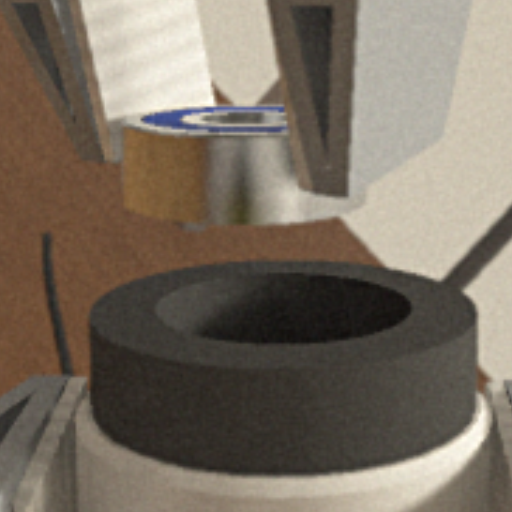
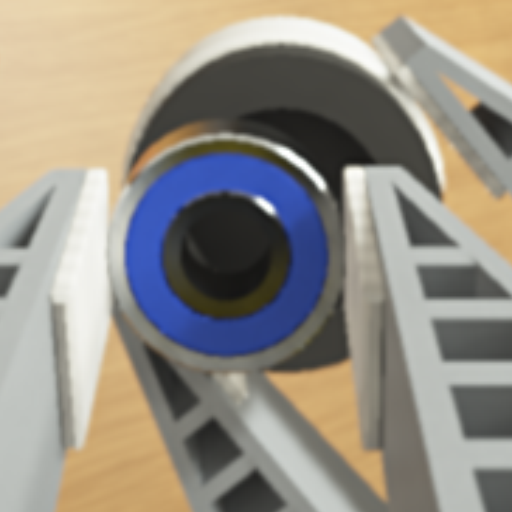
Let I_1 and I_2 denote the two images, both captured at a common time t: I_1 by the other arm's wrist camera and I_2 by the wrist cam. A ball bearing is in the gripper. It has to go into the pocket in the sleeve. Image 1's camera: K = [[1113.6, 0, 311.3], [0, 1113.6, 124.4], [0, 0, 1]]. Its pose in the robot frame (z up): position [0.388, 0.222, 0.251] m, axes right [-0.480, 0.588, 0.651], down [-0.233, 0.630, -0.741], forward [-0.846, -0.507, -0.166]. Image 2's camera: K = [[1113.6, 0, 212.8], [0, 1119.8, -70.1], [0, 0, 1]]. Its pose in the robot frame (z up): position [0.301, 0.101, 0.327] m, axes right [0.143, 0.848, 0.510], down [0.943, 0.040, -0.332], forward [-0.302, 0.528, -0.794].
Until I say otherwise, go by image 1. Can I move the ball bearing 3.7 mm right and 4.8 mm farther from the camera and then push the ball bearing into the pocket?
Not yet. That move goes the wrong way. Move the ball bearing 3.7 mm right and 4.8 mm closer to the camera. Then guide it straight in.
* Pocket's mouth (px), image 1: (284,304)
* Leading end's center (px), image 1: (246,198)
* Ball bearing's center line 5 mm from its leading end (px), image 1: (246,148)
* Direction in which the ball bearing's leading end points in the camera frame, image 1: [-0.01, 0.99, 0.13]
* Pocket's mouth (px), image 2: (282,214)
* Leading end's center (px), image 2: (227,230)
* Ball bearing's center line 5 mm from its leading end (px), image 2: (226,245)
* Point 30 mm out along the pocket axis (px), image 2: (287,313)
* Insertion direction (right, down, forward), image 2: [0.05, -0.04, 1.00]
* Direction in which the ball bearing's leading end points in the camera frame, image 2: [0.04, -0.04, 1.00]
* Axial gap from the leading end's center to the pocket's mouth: 9.6 mm
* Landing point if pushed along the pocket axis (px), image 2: (230,205)
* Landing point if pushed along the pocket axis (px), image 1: (246,292)

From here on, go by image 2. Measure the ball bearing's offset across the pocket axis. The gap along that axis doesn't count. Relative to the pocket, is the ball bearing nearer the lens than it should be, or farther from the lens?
Nearer

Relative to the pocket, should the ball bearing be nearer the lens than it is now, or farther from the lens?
Farther

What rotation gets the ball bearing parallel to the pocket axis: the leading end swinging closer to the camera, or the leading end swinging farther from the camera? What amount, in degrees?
0 degrees
